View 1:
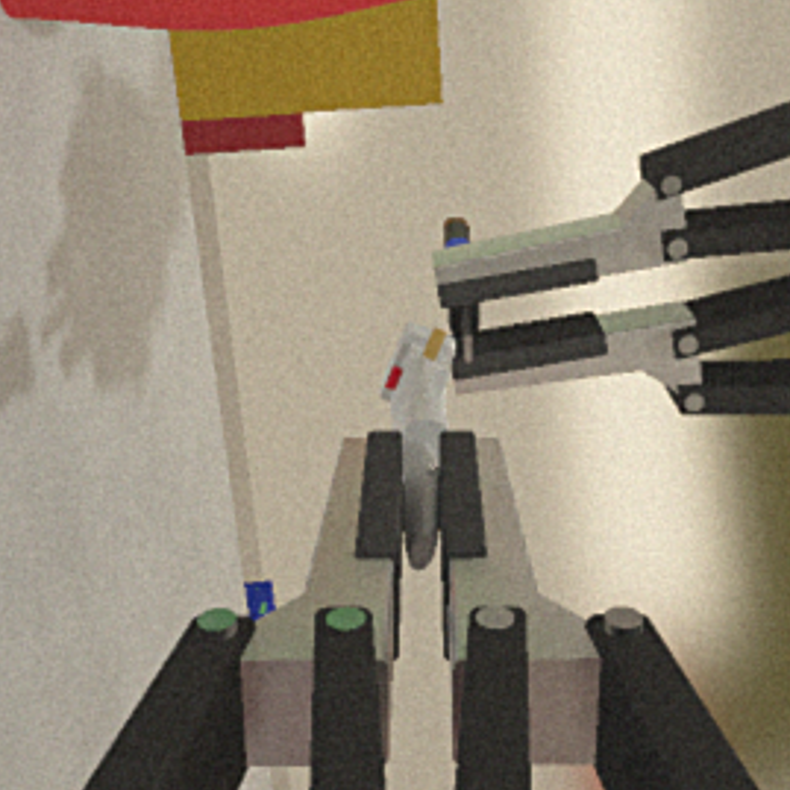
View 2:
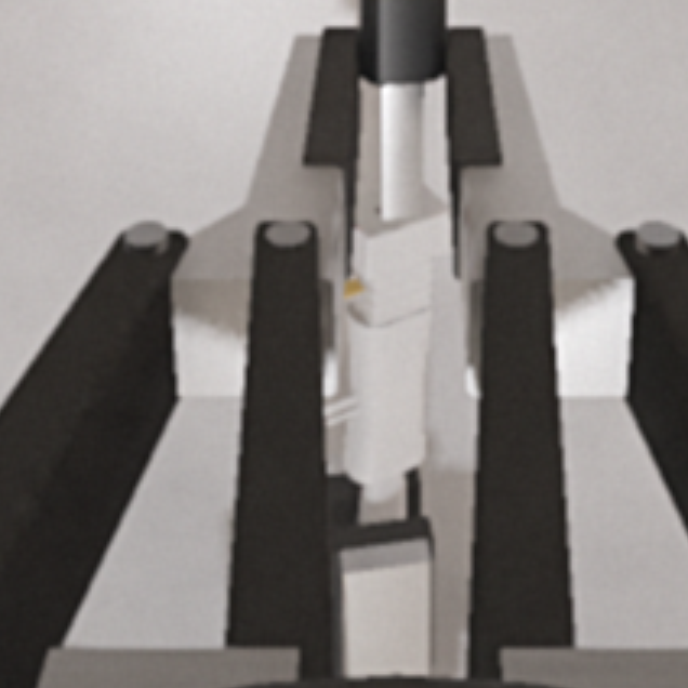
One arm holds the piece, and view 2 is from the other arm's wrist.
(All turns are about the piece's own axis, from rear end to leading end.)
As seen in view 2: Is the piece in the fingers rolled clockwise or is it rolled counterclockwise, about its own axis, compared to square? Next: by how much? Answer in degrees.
22.2 degrees counterclockwise
